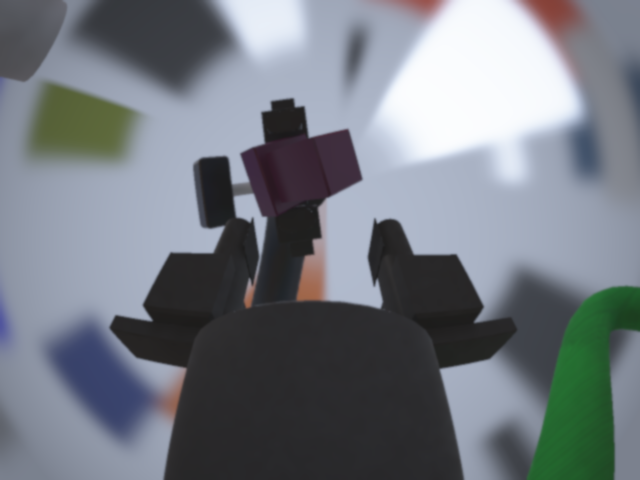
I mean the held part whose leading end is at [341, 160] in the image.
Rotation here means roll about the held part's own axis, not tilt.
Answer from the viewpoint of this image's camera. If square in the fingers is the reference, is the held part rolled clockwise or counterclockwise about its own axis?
Counterclockwise

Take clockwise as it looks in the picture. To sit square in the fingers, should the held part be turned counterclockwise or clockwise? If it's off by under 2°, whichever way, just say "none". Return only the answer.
Clockwise

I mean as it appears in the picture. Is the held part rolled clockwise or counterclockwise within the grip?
Counterclockwise
